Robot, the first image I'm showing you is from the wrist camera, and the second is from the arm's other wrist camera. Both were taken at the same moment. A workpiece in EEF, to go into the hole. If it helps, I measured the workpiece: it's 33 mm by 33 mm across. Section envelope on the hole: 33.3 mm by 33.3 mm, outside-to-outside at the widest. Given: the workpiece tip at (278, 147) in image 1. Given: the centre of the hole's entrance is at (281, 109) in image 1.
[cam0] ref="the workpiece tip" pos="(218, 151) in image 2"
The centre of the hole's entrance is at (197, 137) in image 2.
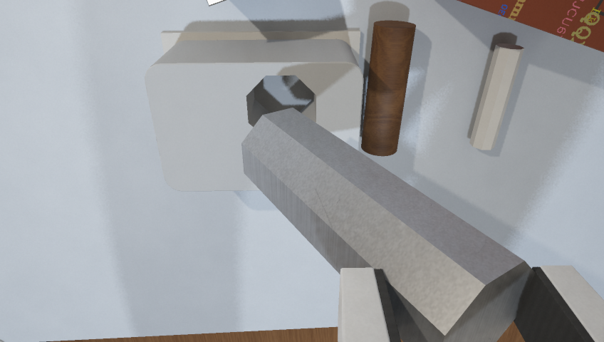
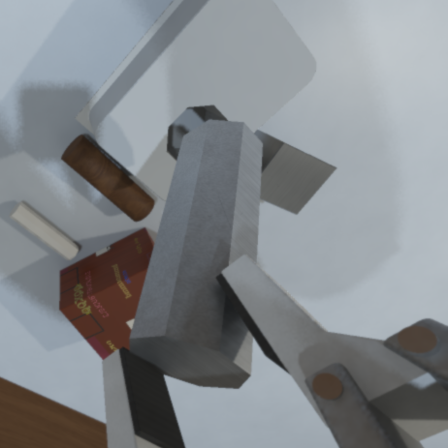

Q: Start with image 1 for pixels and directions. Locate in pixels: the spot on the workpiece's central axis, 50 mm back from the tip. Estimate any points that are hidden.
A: (353, 210)
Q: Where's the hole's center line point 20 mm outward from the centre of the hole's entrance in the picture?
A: (280, 126)
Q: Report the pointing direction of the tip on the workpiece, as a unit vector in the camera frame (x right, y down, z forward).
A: [-0.53, -0.45, 0.72]
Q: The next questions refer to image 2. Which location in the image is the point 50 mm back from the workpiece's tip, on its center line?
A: (205, 233)
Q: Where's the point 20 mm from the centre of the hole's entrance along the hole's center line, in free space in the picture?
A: (211, 147)
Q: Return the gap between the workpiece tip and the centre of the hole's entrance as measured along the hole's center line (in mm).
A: 34 mm
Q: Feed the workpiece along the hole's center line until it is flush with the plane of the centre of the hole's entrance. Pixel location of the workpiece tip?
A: (193, 132)
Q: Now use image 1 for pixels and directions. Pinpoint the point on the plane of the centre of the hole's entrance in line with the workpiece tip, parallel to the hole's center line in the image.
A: (281, 116)
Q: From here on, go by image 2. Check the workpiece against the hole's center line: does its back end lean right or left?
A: left
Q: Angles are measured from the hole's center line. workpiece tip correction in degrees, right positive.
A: -21.4
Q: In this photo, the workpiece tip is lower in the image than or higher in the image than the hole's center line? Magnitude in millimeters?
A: higher, 2 mm
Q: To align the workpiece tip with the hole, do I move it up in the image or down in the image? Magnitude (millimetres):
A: down, 2 mm
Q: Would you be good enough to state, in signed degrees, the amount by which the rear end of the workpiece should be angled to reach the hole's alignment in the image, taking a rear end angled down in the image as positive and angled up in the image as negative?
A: -22.1°
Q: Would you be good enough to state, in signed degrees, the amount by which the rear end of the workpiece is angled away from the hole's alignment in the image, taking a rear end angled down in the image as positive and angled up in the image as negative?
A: +22.1°
